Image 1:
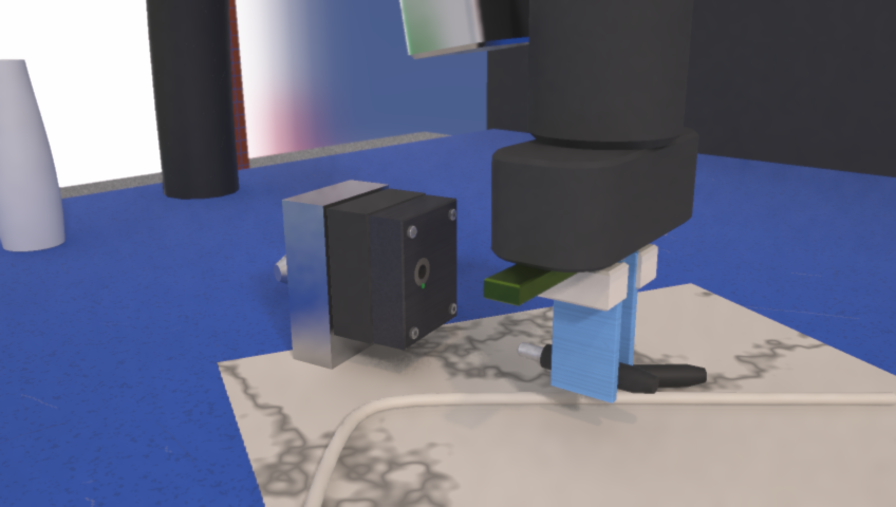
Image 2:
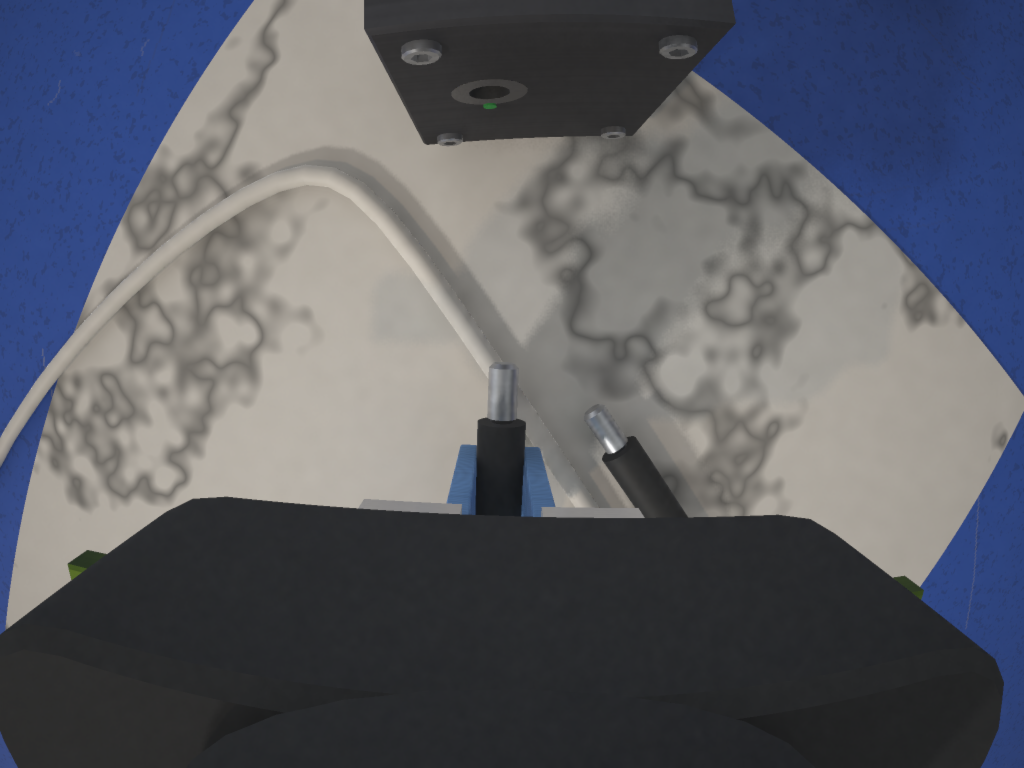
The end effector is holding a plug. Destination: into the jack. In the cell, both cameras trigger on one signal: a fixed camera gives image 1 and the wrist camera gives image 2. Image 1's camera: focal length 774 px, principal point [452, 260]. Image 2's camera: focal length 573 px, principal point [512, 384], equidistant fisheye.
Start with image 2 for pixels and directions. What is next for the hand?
Swing the plug's back end 6° right, pivoting on its tip. Shift the plug 22.9 mm towards the camera. Then slide it straight in.
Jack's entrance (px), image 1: [422, 271]
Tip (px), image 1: [519, 348]
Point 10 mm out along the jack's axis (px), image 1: [444, 275]
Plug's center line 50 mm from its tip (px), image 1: [648, 383]
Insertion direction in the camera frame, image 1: [-0.87, -0.15, 0.48]
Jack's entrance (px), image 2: [489, 92]
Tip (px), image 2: [504, 363]
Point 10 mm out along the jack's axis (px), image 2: [493, 157]
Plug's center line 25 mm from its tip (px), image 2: [499, 493]
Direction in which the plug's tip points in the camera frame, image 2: [0.04, -0.99, -0.15]
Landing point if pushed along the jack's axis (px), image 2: [489, 133]
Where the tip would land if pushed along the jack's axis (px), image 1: [422, 327]
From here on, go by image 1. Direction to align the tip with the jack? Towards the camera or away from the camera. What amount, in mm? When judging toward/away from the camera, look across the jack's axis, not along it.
Towards, 9.0 mm
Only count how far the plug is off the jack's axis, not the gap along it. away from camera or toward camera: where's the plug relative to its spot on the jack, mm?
away from camera, 9.0 mm
